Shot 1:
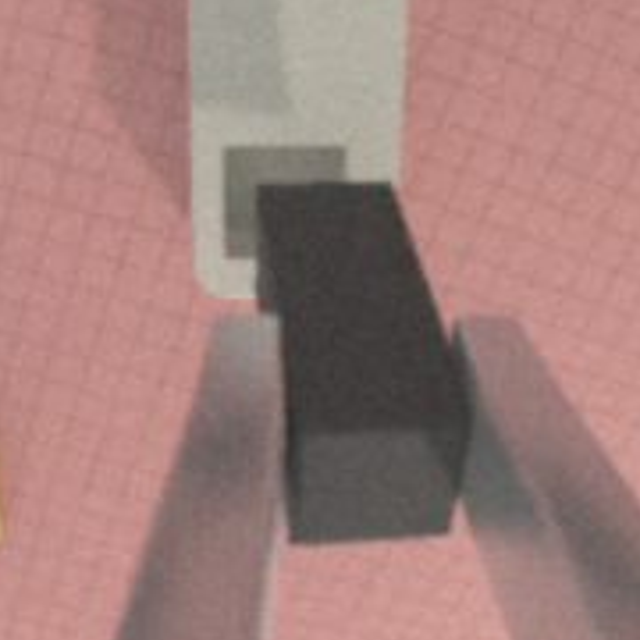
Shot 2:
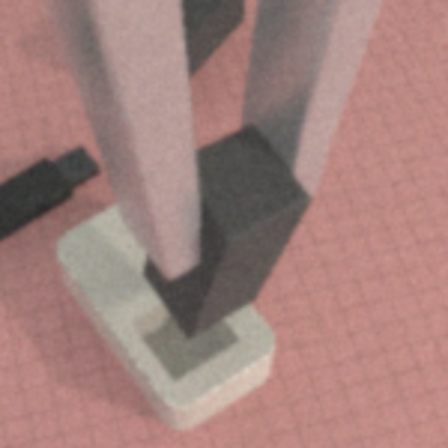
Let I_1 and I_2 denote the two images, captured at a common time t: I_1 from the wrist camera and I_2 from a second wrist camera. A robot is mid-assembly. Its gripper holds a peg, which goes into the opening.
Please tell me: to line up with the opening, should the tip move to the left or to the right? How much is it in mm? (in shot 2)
Left, 3.8 mm

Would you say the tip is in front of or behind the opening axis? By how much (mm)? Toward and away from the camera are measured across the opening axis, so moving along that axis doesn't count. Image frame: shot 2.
Behind, 4.1 mm

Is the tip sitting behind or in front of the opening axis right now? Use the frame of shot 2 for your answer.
Behind

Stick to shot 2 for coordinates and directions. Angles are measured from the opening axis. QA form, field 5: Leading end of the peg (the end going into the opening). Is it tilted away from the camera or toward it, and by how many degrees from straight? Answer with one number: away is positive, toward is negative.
5°

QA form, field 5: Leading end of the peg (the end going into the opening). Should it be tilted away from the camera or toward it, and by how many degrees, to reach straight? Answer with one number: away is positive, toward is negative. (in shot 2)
-5°

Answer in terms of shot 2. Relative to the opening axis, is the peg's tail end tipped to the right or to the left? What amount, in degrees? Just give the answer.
Right, 9 degrees

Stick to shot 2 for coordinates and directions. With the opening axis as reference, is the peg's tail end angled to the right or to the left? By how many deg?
Right, 9 degrees

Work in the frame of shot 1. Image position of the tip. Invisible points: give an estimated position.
(320, 235)

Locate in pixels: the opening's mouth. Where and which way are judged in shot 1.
(284, 203)

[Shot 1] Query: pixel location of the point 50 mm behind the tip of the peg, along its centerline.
(371, 452)

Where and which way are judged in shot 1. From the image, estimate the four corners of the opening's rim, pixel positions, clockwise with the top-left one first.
(221, 145), (347, 146), (342, 259), (223, 259)

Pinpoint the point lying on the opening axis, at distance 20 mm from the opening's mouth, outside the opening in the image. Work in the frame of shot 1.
(287, 250)

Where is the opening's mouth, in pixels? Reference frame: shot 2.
(184, 331)

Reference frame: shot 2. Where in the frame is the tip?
(198, 288)

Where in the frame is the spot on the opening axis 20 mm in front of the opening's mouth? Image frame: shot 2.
(183, 296)

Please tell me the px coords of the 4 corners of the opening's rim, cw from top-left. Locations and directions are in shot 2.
(129, 322), (194, 283), (240, 340), (174, 382)

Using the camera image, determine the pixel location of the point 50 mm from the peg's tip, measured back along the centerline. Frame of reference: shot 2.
(236, 194)

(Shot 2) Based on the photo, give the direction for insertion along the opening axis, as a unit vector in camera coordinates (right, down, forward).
[-0.01, 0.35, 0.94]

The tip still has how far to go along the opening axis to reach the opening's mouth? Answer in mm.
16.9 mm

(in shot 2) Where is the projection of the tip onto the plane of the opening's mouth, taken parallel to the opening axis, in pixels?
(198, 318)

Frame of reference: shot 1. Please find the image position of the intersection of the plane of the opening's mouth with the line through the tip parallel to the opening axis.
(314, 197)

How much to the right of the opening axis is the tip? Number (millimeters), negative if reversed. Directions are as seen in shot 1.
5.5
